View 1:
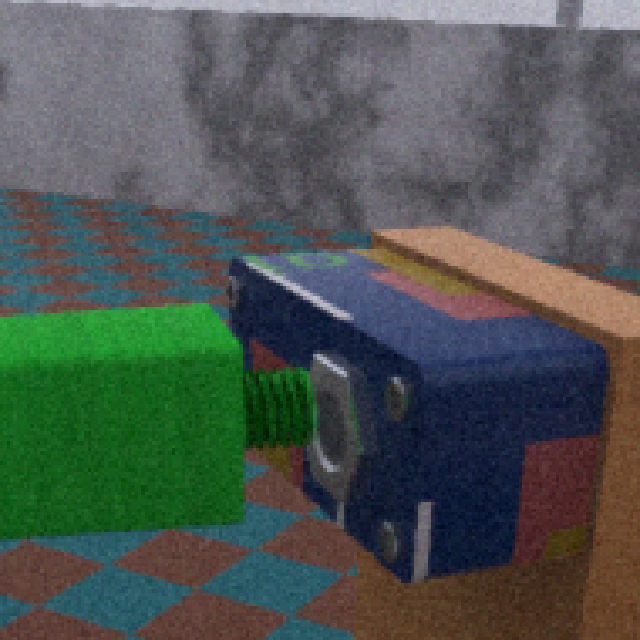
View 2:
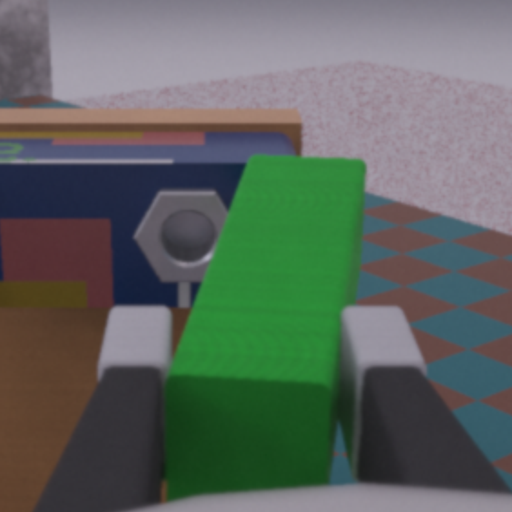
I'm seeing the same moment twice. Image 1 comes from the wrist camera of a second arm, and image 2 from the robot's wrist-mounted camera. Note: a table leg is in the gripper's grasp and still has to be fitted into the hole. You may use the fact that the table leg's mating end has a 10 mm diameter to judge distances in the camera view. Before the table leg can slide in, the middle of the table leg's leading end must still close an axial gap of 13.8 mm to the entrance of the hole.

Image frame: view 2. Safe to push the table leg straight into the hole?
No. Swing the table leg's tail end 8 degrees right, pivoting on its leading end. Move the table leg 25 mm left and 10 mm away from the camera. Then push it straight in.
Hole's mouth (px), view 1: [327, 429]
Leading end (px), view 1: [305, 406]
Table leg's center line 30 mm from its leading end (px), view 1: [57, 422]
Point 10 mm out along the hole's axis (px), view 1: [264, 437]
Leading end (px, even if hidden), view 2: [308, 199]
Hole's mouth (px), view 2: [188, 238]
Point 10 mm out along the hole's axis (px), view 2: [187, 253]
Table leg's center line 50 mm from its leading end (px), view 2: [286, 287]
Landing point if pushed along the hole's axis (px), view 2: [303, 180]
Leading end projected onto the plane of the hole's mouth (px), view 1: [405, 394]
